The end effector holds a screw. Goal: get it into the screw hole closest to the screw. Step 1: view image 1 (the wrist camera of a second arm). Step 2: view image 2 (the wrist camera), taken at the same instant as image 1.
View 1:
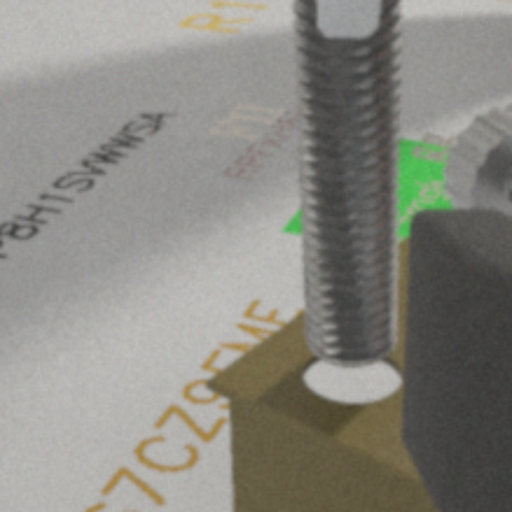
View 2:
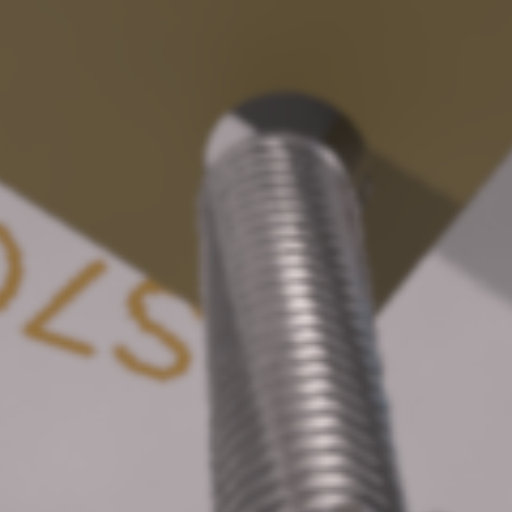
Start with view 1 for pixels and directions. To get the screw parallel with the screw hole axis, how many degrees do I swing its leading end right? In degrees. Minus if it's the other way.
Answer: -2
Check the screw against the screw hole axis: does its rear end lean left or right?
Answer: Left
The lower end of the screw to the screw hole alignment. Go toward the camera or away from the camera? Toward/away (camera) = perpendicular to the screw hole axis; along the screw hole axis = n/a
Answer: Toward
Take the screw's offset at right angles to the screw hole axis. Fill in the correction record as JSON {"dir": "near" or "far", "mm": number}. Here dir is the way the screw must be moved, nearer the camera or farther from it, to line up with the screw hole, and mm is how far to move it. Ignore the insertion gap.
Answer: {"dir": "near", "mm": 0.9}
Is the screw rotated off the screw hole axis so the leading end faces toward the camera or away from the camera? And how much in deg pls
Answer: Away, 6°
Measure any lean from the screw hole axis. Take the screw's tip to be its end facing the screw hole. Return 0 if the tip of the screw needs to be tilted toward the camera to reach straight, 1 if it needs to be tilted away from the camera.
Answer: 0
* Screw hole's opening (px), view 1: (352, 373)
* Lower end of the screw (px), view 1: (351, 340)
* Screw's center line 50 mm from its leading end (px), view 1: (347, 87)
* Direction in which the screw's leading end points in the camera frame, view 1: [0.11, 0.80, 0.59]
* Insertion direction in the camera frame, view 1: [0.06, 0.86, 0.51]
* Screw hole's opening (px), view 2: (288, 171)
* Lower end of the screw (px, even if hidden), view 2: (276, 201)
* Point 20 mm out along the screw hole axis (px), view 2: (277, 259)
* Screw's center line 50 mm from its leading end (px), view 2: (306, 483)
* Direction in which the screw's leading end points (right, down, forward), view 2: [-0.11, -0.63, 0.77]
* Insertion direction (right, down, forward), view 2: [0.00, -0.61, 0.79]
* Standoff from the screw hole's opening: 6.4 mm
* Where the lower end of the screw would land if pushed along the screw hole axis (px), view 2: (280, 175)
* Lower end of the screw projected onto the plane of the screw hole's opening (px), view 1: (350, 370)
